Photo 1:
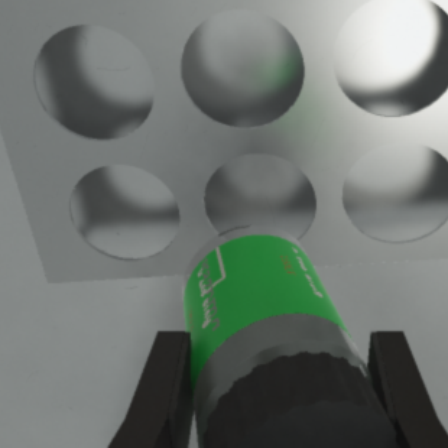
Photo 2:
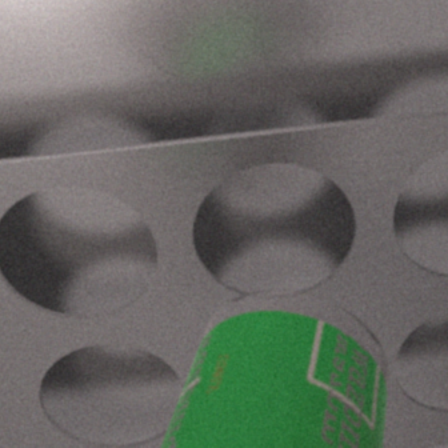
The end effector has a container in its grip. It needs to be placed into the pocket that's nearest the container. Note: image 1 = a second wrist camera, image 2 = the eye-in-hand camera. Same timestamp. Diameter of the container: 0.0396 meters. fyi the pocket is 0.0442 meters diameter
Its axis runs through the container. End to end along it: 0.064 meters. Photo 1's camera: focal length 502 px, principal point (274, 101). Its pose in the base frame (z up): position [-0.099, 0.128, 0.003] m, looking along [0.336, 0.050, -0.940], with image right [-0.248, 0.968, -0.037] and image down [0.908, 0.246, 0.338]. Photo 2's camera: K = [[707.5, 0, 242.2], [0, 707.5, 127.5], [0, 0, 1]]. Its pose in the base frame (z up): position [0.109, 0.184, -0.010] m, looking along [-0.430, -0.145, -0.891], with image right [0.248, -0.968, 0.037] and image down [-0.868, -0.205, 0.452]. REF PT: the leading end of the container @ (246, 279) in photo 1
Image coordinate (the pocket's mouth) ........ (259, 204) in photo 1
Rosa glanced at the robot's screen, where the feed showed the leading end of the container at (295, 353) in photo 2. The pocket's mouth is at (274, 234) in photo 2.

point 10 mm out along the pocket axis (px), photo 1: (257, 219)
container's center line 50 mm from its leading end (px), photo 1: (289, 418)
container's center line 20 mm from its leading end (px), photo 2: (277, 433)
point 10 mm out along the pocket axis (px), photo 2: (277, 257)
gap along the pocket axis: 43.3 mm
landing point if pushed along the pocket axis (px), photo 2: (278, 235)
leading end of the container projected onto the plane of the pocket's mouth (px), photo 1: (256, 204)
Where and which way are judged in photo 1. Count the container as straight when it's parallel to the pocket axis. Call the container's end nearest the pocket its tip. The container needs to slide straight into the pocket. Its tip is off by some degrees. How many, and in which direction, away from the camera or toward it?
6 degrees, away from the camera.
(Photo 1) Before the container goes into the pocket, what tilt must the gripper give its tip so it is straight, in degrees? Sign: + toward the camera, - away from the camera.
+6°
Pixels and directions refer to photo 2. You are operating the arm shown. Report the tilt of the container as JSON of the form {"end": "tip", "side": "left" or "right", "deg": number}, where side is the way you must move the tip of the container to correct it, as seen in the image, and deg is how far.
{"end": "tip", "side": "left", "deg": 16}
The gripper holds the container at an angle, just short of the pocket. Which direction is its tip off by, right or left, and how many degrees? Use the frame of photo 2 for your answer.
Right, 16 degrees
